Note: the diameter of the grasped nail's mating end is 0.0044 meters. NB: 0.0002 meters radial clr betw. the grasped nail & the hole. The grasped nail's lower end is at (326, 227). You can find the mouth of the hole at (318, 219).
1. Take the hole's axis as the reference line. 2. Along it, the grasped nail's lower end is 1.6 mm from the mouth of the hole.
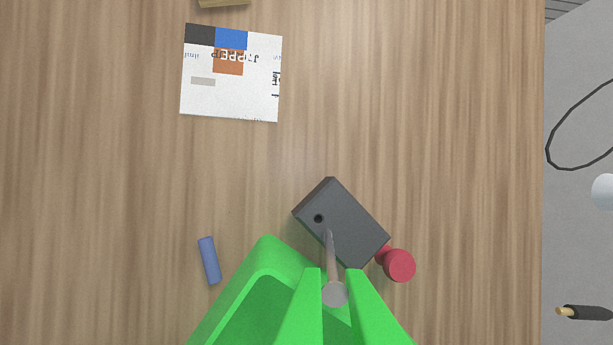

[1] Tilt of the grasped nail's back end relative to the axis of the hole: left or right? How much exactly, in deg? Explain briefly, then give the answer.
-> Tip at (326, 227)
50 mm back along its center line: (334, 288)
If it were straight, that would be at (360, 257)
The difference has a component of 24.6 px left
At about 2.78 px/mm, that's 24.6 / 2.78 = 8.8 mm
Its back end leans asin(8.8 / 50) = 10° that way, so its tip points right
Final answer: Left, 10 degrees
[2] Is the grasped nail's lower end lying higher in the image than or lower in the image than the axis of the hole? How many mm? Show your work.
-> Tip at (326, 227), hole at (318, 219)
Gap along the axis ≈ 1.6 mm
Pushed straight in, it lands at (326, 226)
Its miss has a component of 7.7 px down in the image
Scale that way ≈ 1.8 px/mm
Offset = 7.7 / 1.8 = 4.3 mm
Final answer: Lower, 4.3 mm
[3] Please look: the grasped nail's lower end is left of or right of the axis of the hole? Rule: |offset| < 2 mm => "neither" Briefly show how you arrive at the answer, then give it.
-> Tip at (326, 227), hole at (318, 219)
Gap along the axis ≈ 1.6 mm
Pushed straight in, it lands at (326, 226)
Its miss has a component of 7.7 px right
Scale that way ≈ 1.76 px/mm
Offset = 7.7 / 1.76 = 4.4 mm
Final answer: Right
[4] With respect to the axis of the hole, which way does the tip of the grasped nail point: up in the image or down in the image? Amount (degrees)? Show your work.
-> Tip at (326, 227)
50 mm back along its center line: (334, 288)
If it were straight, that would be at (360, 257)
The difference has a component of 31.6 px down in the image
At about 2.9 px/mm, that's 31.6 / 2.9 = 10.9 mm
Its back end leans asin(10.9 / 50) = 13° that way, so its tip points up in the image
Final answer: Up, 13 degrees
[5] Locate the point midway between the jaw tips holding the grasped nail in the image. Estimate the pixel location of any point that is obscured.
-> (332, 272)
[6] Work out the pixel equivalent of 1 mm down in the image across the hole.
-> 1.8
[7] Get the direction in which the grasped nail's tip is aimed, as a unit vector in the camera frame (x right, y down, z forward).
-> [0.03, -0.20, 0.98]
